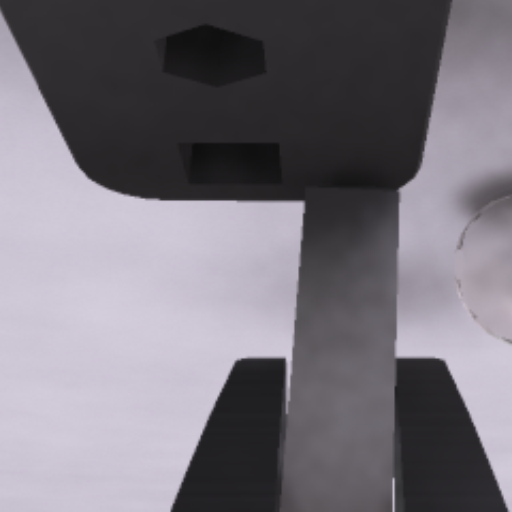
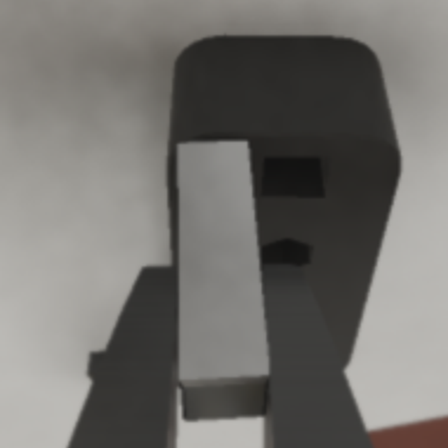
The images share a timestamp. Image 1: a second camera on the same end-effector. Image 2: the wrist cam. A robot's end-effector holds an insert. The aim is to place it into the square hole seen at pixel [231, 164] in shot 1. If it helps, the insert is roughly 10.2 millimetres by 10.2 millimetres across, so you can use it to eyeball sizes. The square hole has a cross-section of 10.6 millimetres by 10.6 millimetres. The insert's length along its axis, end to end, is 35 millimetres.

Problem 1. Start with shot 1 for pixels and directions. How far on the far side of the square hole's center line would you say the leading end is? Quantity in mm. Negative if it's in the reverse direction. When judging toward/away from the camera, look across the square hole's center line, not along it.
5.5
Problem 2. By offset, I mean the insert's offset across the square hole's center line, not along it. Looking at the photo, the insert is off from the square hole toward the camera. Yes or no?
No
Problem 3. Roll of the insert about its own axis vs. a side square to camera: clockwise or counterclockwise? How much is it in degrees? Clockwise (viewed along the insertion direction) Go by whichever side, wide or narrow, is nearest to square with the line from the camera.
0°
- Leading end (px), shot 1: (352, 201)
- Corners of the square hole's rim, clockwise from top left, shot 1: (176, 142), (278, 143), (282, 184), (188, 184)
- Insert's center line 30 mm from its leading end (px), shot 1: (337, 497)
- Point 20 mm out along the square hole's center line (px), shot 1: (218, 354)
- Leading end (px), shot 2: (213, 161)
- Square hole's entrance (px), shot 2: (295, 177)
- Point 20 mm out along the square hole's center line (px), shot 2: (305, 295)
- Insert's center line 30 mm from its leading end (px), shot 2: (222, 357)
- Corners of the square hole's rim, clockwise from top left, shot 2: (263, 156), (331, 156), (324, 197), (260, 197)
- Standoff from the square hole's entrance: 1.7 mm
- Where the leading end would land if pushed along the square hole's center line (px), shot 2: (213, 152)
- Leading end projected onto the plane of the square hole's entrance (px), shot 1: (352, 187)
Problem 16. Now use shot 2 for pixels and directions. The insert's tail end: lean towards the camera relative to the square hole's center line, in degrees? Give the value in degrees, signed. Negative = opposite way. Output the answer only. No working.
1
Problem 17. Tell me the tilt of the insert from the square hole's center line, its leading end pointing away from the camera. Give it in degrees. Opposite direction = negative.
1
